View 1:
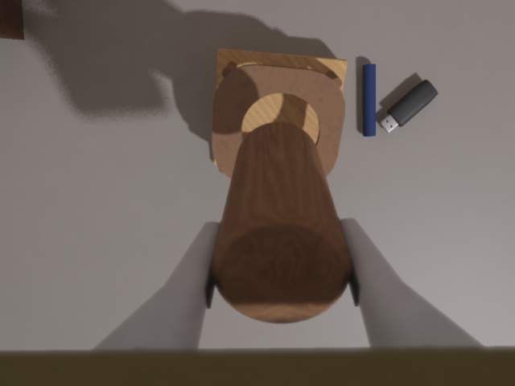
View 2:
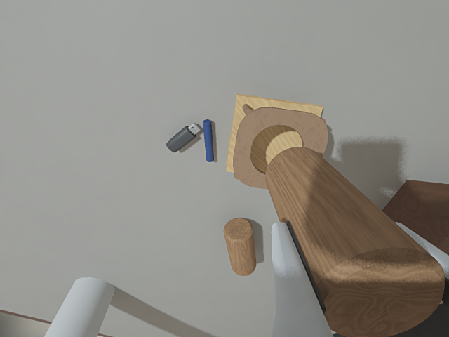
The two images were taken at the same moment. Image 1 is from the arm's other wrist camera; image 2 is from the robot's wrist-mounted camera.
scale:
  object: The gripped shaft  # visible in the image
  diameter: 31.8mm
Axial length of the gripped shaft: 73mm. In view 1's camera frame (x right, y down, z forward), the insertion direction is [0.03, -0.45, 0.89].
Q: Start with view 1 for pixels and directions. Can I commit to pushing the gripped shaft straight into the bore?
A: Yes. It's lined up and straight, so push it straight in.
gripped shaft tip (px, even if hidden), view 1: (277, 160)
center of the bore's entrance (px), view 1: (280, 132)
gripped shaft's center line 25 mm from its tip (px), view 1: (278, 187)
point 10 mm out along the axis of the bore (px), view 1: (280, 139)
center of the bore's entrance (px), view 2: (276, 151)
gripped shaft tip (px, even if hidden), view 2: (294, 173)
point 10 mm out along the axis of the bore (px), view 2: (280, 157)
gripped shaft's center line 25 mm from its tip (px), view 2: (310, 198)
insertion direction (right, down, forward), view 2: [0.00, -0.41, 0.91]
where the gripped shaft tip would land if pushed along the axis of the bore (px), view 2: (279, 151)
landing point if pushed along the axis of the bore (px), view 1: (277, 133)
